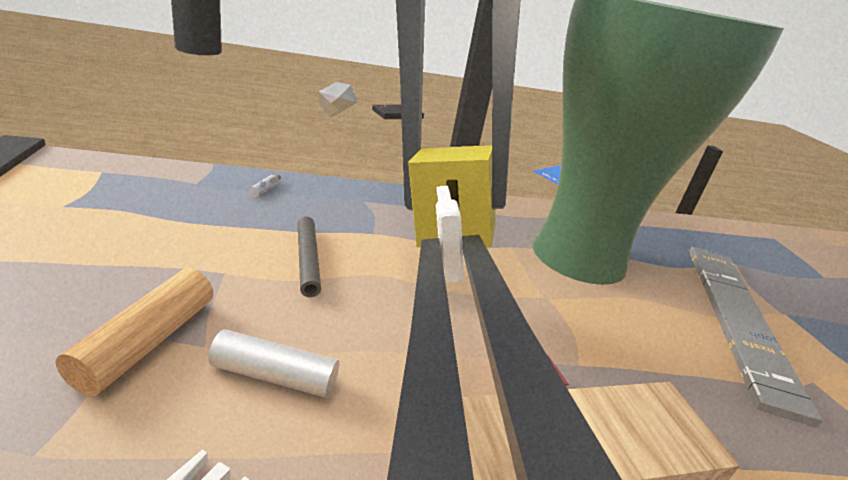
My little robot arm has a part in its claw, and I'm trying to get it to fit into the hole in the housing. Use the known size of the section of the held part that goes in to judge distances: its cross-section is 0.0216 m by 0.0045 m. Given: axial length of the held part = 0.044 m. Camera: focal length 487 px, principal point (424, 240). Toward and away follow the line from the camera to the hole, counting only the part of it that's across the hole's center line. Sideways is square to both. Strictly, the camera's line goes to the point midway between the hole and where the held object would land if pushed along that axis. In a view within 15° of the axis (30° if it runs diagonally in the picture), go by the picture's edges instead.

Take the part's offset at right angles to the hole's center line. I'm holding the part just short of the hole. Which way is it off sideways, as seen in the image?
Left.

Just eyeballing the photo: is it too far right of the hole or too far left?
It's too far left.

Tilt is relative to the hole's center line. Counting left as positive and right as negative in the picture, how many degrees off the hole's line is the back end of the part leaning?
-11°

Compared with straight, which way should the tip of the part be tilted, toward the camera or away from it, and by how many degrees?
Toward the camera, 6°

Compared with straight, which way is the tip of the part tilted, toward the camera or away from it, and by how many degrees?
Away from the camera, 6°
